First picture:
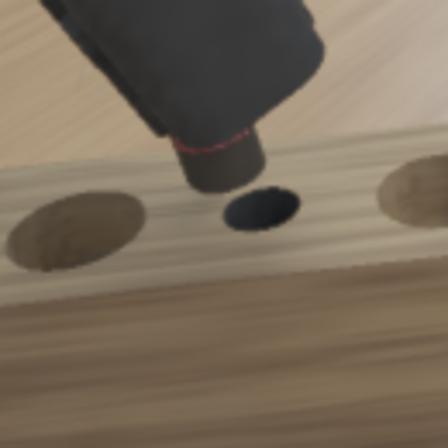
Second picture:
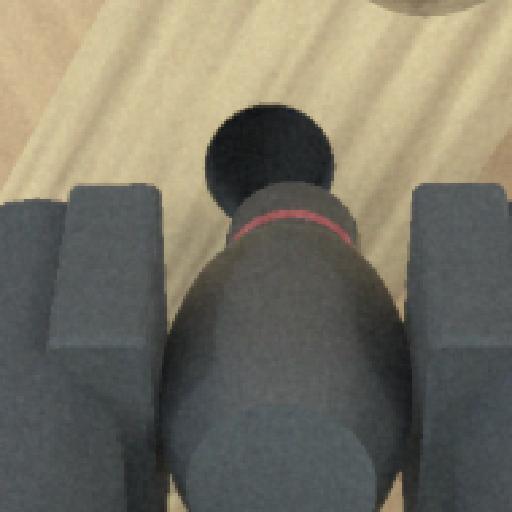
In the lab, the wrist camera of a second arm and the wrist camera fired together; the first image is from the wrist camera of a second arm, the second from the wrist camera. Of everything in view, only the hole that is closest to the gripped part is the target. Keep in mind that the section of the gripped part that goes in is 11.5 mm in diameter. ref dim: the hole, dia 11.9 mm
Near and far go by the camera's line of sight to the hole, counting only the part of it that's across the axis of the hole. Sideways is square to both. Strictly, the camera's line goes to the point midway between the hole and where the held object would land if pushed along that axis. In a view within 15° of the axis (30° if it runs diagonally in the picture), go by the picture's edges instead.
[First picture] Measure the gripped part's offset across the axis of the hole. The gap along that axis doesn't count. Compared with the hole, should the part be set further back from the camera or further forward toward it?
Further back

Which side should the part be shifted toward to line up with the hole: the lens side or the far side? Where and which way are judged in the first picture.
the far side

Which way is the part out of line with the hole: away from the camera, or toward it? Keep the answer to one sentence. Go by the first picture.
It is out of line toward the camera.

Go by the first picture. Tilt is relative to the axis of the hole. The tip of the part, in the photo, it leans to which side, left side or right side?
right

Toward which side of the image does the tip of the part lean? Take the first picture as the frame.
Right

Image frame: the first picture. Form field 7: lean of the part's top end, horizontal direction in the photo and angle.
Left, 5°

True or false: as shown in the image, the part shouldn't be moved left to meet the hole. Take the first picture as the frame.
True

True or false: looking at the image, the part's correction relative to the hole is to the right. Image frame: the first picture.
True

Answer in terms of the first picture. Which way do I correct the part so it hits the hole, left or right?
right
